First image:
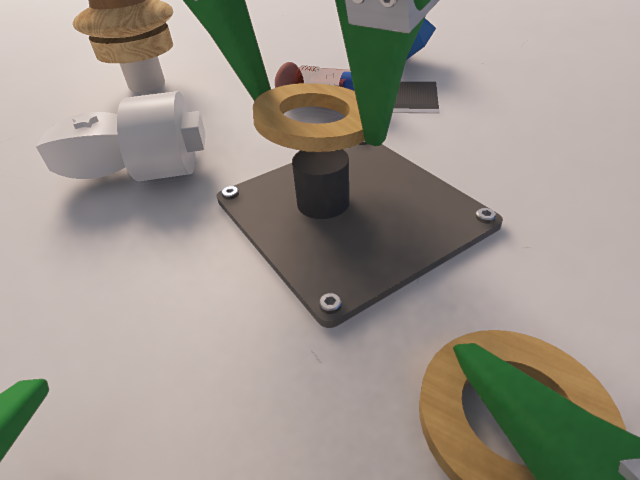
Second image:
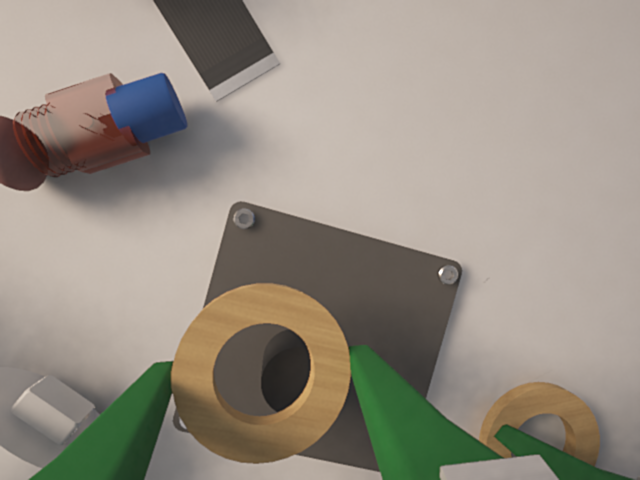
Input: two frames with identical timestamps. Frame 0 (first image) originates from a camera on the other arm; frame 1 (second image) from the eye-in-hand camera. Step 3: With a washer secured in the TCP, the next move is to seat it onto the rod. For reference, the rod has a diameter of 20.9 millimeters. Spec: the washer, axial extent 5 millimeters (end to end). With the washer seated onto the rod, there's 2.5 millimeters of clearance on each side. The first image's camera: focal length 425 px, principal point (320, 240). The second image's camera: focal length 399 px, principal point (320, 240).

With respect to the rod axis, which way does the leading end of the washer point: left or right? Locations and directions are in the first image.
Left

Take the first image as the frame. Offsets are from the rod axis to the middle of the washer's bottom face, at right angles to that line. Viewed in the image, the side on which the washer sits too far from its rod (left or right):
Left

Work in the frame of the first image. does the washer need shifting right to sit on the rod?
yes

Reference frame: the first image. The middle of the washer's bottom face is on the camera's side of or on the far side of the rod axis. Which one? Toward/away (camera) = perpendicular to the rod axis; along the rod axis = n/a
Far side
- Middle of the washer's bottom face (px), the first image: (314, 121)
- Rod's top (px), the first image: (320, 159)
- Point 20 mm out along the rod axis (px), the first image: (316, 107)
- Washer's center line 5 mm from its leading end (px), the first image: (314, 108)
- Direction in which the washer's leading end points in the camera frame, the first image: [-0.04, 0.75, 0.66]
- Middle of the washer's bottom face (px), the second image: (263, 367)
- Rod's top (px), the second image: (296, 382)
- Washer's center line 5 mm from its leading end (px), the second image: (264, 373)
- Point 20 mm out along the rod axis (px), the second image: (300, 416)
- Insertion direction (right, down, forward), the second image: [-0.11, -0.06, 0.99]
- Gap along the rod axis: 9 mm
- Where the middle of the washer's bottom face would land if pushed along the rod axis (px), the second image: (264, 356)
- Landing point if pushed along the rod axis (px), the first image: (315, 142)

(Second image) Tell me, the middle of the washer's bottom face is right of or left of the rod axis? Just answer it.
Left
